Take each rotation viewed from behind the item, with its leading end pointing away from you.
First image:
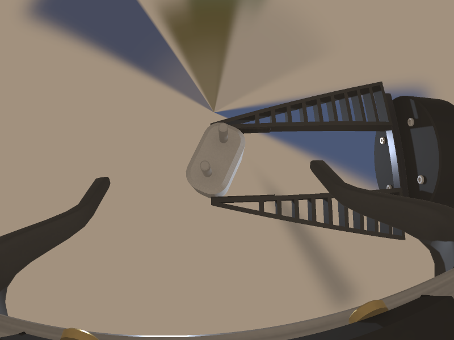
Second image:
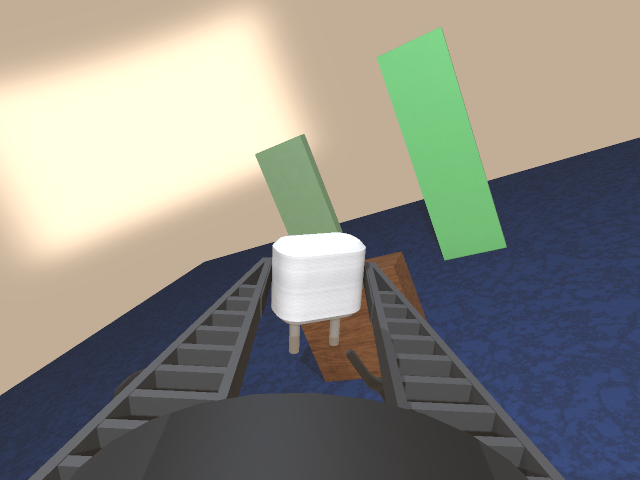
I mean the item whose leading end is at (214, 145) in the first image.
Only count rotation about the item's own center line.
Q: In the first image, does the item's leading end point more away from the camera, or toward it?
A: Toward
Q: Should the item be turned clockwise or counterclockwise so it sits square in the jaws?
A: Clockwise
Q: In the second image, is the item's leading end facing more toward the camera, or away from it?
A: Away
